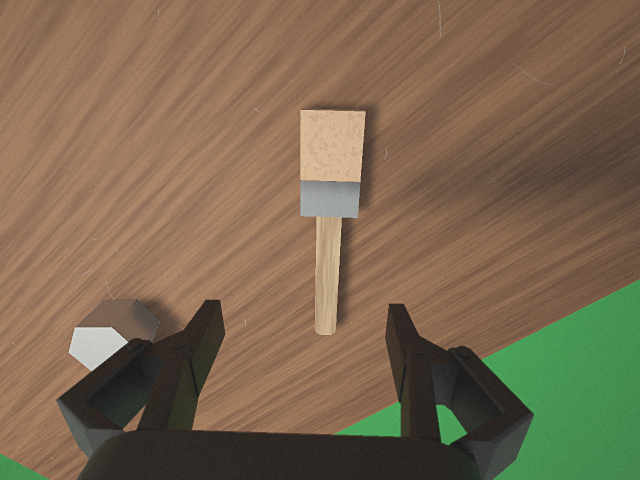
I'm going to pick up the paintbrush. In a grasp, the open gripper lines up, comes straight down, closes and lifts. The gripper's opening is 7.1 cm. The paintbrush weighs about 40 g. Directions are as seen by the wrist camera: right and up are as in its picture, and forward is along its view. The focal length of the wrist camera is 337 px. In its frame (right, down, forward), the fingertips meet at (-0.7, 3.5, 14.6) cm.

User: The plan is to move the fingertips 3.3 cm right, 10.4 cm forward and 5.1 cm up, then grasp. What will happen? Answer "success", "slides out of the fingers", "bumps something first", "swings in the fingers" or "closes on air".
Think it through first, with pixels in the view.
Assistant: Open fingertips: (307, 216) and (403, 217)
Their height above the table: 0.4 cm
Way in: a finger hits the paintbrush at (306, 216).
Answer: bumps something first

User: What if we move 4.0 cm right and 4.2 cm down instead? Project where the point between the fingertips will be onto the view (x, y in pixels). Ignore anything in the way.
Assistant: (397, 416)

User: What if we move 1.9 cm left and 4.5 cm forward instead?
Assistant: (273, 301)

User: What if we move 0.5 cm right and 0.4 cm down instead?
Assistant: (316, 329)
